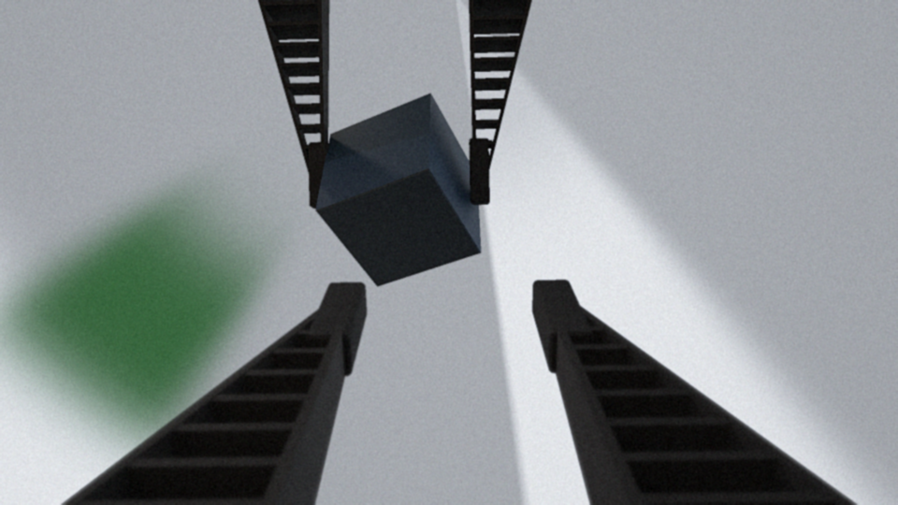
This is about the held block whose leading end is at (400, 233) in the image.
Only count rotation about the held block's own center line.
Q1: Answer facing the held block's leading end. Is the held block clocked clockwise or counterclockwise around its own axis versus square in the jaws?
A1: Counterclockwise

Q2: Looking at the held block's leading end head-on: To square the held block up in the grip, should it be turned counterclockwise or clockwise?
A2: Clockwise
